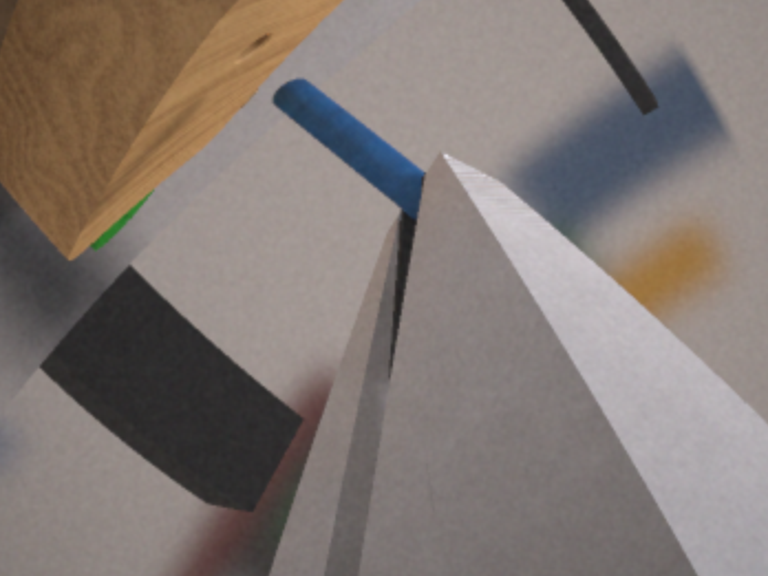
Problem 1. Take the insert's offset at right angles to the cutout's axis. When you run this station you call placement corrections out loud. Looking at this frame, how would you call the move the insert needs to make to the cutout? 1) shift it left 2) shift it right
2
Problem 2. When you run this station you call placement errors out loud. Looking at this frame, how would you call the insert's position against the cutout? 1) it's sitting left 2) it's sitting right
1
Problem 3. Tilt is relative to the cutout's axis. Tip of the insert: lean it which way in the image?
Right
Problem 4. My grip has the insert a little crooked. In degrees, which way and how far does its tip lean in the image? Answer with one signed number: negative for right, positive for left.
8°
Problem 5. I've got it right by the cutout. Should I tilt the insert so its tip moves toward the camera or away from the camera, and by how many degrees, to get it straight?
Tip toward the camera, 23°
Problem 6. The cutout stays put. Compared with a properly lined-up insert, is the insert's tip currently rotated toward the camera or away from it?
The tip is rotated 23° away from the camera.
